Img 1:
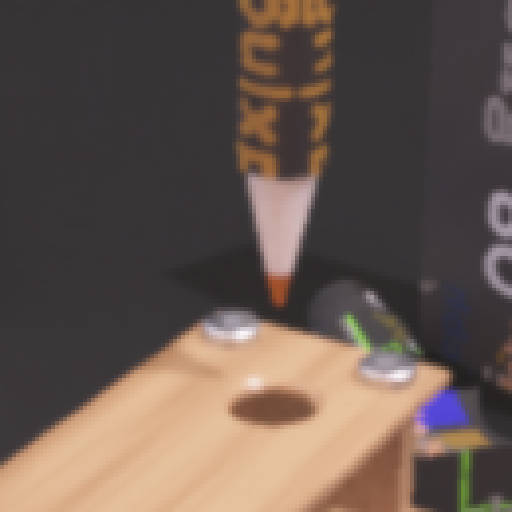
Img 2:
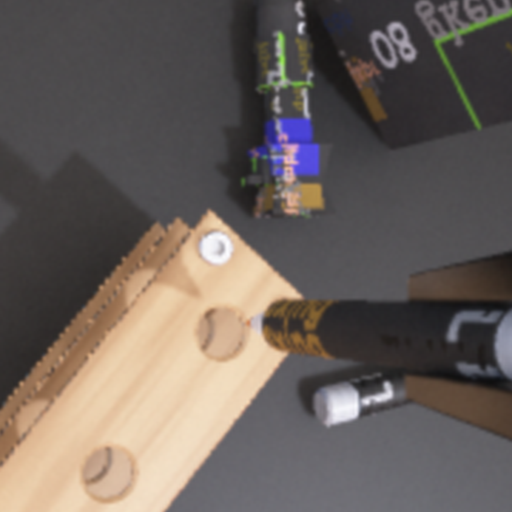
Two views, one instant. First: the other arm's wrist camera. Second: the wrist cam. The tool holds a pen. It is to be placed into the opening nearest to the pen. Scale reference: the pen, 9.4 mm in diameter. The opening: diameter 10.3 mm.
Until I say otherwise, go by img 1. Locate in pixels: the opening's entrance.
(272, 400)
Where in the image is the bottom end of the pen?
(278, 303)
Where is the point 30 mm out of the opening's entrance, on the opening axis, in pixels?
(274, 151)
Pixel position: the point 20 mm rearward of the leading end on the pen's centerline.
(282, 133)
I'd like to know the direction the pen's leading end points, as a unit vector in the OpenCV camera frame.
[-0.04, 0.86, 0.50]
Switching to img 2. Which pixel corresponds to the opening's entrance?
(222, 332)
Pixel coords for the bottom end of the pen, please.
(248, 322)
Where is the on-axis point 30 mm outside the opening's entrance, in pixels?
(284, 337)
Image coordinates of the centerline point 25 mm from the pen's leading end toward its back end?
(307, 327)
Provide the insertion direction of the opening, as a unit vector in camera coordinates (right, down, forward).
[-0.32, -0.02, 0.95]
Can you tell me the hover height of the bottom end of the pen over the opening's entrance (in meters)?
0.0111 m
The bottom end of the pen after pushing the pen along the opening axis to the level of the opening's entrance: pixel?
(226, 321)
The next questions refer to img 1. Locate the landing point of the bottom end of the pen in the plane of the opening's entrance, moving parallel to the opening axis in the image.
(277, 391)
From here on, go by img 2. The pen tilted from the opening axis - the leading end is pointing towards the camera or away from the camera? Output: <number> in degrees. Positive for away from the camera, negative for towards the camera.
-1.0
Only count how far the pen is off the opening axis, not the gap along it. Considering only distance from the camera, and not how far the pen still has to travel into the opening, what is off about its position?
It is too far from the camera
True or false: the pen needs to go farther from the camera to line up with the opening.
False
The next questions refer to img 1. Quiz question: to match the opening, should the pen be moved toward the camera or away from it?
Toward it
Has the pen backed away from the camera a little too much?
Yes
